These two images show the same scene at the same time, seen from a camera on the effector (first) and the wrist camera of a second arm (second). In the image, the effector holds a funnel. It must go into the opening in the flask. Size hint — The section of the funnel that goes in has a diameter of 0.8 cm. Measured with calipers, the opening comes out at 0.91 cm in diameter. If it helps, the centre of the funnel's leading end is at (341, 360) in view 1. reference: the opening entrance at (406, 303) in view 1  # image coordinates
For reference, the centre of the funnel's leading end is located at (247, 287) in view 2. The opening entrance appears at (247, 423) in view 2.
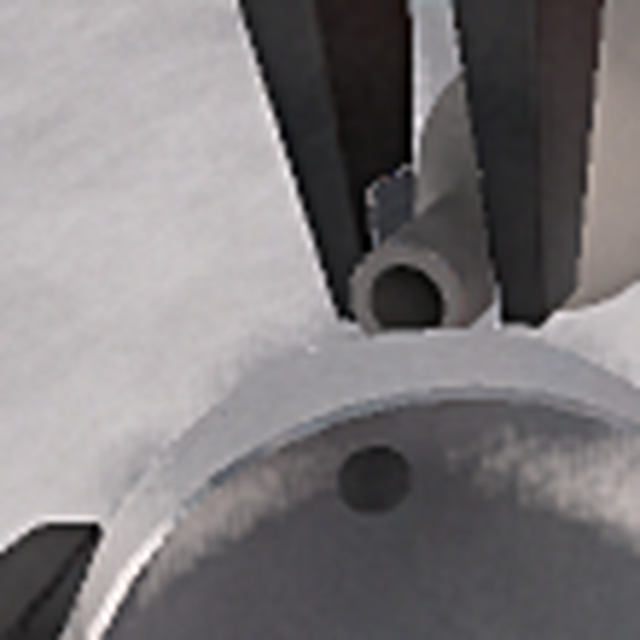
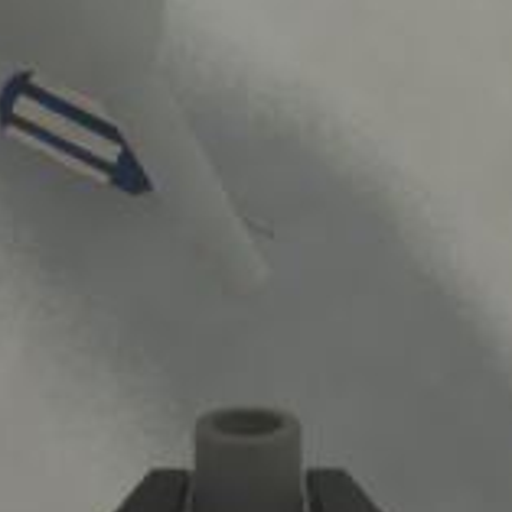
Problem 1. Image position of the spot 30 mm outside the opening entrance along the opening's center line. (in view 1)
(289, 408)
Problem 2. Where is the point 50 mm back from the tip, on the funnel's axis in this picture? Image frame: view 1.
(410, 607)
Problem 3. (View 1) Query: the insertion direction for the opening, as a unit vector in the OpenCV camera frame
[0.36, -0.24, 0.90]
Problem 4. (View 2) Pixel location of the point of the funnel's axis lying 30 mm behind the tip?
(124, 77)
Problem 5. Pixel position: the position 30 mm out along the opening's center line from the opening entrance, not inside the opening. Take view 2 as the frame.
(247, 191)
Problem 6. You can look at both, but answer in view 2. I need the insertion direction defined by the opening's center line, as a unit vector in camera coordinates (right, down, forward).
[0.00, 0.99, 0.16]
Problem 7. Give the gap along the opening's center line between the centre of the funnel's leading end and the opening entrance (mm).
17.9 mm
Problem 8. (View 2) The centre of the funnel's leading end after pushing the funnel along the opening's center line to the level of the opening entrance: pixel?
(247, 423)
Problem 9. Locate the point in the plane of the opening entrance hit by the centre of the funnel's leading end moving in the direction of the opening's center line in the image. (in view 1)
(406, 302)
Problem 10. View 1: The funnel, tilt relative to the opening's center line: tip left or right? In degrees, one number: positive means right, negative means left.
-29.9
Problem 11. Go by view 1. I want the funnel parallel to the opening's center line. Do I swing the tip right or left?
right
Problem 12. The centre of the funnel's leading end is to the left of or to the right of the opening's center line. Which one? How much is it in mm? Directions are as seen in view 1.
0.0 mm
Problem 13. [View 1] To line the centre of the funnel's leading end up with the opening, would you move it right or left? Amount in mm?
0.0 mm
